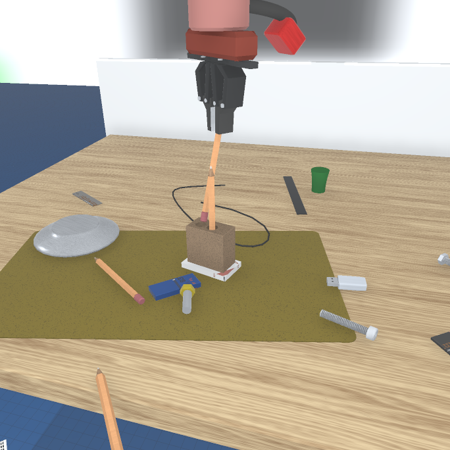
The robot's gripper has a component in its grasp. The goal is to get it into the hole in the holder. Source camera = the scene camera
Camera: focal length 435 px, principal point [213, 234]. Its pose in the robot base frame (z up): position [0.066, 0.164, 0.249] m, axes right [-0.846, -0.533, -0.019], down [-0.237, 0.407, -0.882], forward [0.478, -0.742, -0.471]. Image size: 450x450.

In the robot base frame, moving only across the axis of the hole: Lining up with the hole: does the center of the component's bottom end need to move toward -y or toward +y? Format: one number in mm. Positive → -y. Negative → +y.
-2.8
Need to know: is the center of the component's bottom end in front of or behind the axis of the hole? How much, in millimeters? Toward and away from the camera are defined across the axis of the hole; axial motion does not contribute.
Can't tell exactly from this view: probably between 2.0 mm in front and 9.0 mm behind. A closer look or another angle would help.
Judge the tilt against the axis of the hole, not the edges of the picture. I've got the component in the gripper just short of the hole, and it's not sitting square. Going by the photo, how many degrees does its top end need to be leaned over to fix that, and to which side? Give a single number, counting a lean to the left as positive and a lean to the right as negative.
12°
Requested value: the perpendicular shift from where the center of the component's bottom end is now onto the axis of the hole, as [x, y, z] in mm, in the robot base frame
[1.7, 2.8, 0.0]
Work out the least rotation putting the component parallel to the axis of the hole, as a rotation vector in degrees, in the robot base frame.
[-21, 0, 0]
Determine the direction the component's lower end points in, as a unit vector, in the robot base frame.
[0.00, 0.36, -0.93]
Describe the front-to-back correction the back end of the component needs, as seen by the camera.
Leaning toward the camera
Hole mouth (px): [200, 224]
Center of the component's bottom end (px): [203, 221]
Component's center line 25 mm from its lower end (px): [207, 200]
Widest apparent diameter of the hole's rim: 11 px
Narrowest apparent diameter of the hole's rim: 5 px
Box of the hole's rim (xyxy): [195, 222, 206, 226]
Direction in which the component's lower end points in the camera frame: [-0.17, 0.97, 0.17]
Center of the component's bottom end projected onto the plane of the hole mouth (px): [203, 223]
